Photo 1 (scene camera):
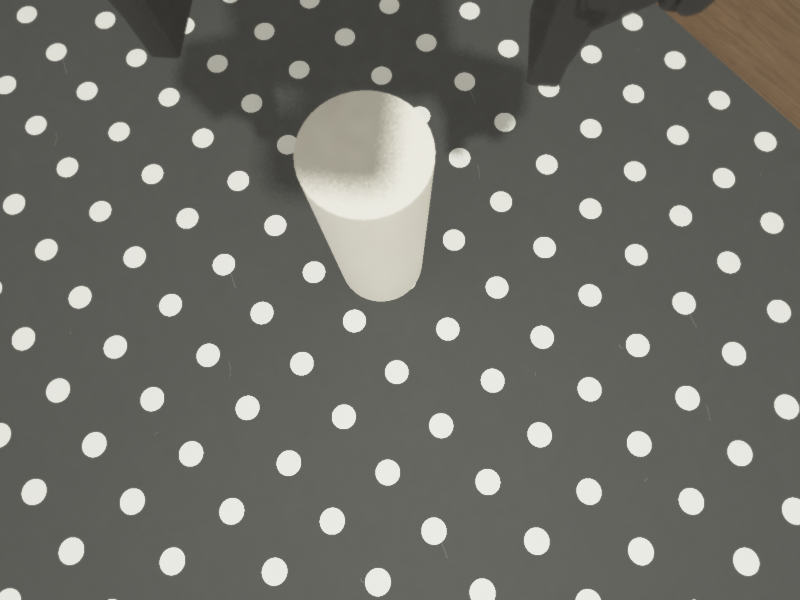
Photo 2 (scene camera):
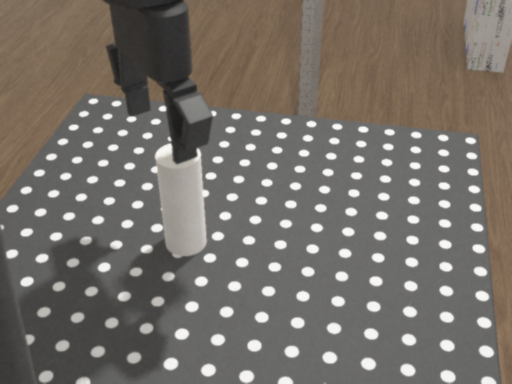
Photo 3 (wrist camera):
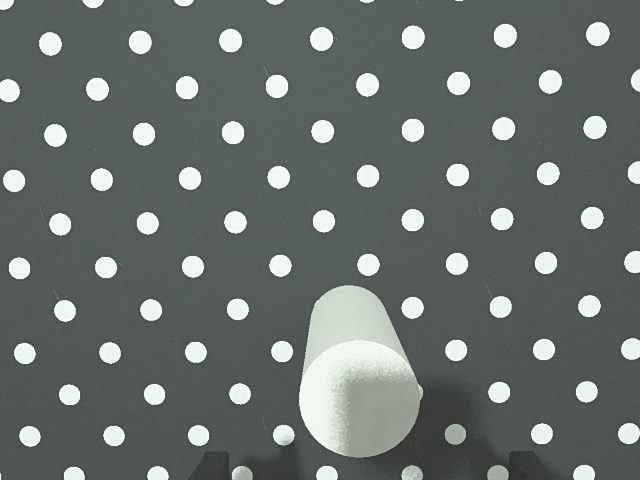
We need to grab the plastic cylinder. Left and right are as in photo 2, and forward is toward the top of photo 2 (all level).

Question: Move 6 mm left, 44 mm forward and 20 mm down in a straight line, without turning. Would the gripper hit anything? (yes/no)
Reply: no
